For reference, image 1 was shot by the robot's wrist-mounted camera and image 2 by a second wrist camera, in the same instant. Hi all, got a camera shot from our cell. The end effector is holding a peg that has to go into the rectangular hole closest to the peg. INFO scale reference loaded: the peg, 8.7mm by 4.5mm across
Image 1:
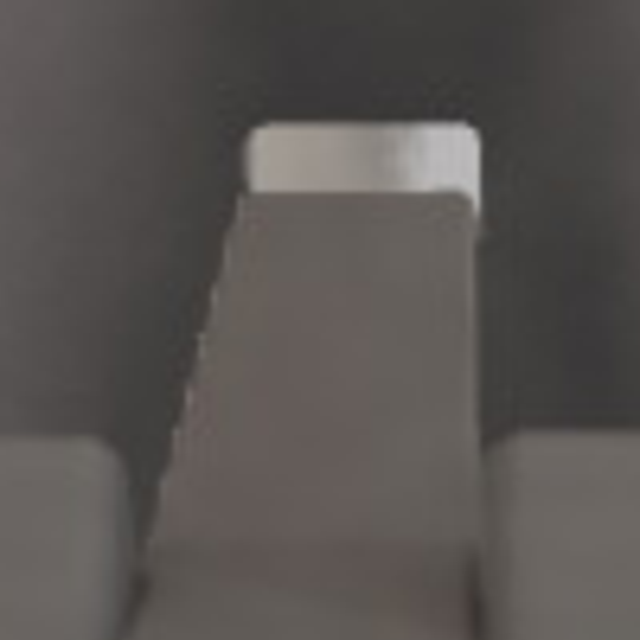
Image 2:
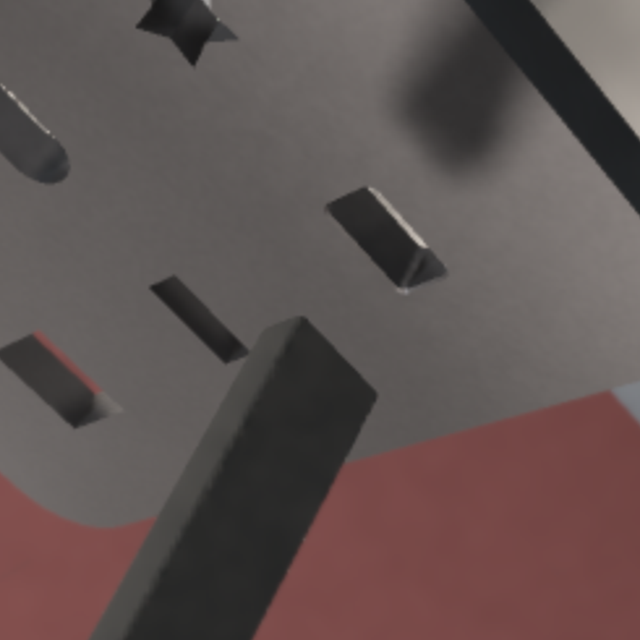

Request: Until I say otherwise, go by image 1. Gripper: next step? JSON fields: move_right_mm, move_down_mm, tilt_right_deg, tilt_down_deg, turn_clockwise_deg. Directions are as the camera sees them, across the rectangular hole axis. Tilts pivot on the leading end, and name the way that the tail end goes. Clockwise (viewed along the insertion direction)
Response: {"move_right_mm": 0.0, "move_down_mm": 0.0, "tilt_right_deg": 0, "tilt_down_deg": 0, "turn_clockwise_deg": 0}
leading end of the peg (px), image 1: (355, 250)
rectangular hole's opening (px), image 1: (363, 187)
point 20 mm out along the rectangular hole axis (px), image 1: (350, 299)
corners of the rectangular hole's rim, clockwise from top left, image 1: (246, 127), (478, 124), (479, 247), (249, 249)
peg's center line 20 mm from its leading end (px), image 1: (340, 380)
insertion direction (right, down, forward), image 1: [0.09, -0.23, 0.97]
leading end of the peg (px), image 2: (320, 362)
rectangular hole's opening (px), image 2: (385, 241)
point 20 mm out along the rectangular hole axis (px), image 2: (274, 448)
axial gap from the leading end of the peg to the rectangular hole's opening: 11.9 mm
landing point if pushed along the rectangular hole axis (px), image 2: (385, 241)
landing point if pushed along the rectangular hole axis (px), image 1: (363, 187)
